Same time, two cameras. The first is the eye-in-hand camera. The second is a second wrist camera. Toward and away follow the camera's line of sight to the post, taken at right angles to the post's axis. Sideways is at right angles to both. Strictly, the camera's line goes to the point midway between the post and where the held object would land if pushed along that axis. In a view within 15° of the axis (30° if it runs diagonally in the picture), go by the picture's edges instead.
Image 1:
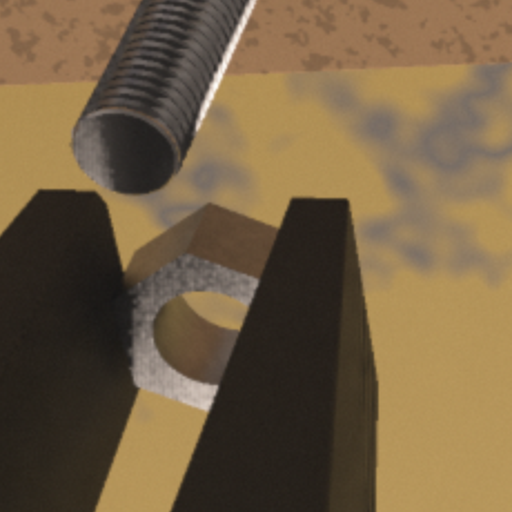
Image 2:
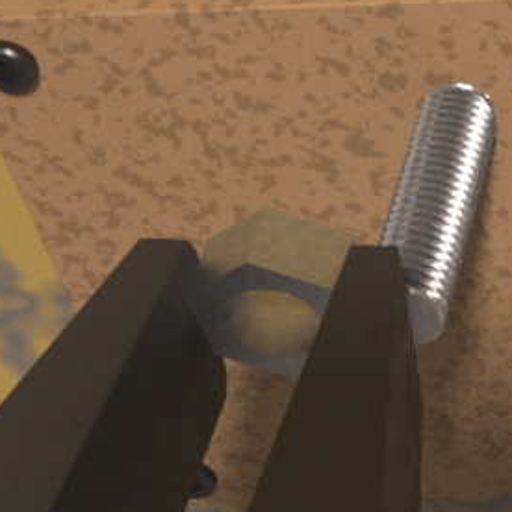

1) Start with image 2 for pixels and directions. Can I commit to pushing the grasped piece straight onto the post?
No. Tilt the grasped piece's rear end 4° nearer to the camera, pivoting on its leading end. Move the grasped piece 10.2 mm to the right and 5.9 mm further from the camera. Then push it straight on.
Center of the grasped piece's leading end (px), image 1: (234, 284)
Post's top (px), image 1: (124, 154)
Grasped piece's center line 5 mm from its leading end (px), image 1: (217, 324)
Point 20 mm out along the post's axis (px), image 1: (37, 332)
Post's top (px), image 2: (400, 318)
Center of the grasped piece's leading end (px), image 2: (293, 265)
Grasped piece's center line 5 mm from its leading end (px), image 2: (279, 307)
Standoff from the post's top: 3.2 mm
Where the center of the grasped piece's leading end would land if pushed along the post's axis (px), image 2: (302, 240)
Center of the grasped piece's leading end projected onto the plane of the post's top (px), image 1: (245, 257)
